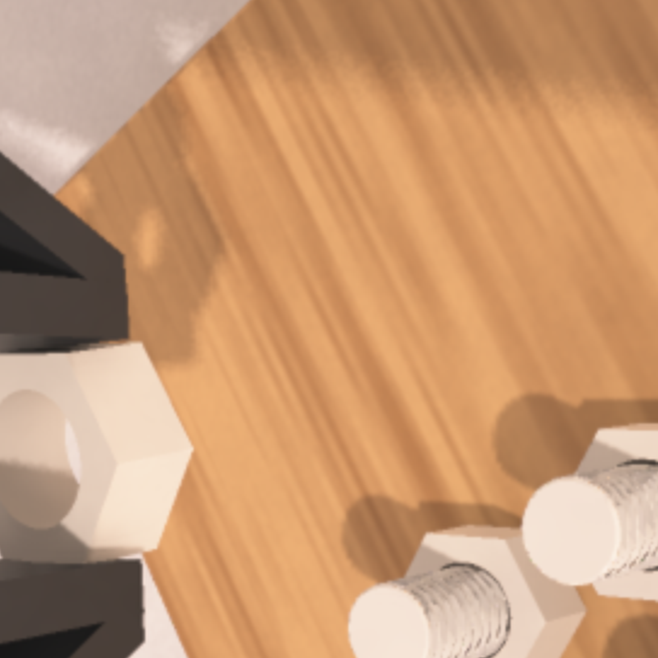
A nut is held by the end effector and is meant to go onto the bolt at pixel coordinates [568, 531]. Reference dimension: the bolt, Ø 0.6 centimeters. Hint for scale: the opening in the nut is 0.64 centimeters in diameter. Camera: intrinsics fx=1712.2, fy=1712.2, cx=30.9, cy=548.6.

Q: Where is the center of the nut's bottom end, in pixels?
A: (111, 444)
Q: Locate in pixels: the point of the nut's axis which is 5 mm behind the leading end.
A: (33, 459)
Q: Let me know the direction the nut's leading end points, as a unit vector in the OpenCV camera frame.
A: [0.74, -0.18, 0.65]
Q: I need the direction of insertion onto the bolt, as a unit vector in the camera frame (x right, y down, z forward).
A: [0.73, -0.12, 0.67]
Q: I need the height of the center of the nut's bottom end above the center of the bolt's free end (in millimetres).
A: 24.1
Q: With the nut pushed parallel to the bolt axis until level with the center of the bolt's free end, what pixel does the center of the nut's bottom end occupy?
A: (406, 411)
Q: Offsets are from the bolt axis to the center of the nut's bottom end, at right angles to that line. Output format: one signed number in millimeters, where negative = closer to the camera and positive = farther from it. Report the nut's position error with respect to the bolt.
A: 8.9
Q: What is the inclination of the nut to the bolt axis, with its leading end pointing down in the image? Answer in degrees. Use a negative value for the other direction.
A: -3.2
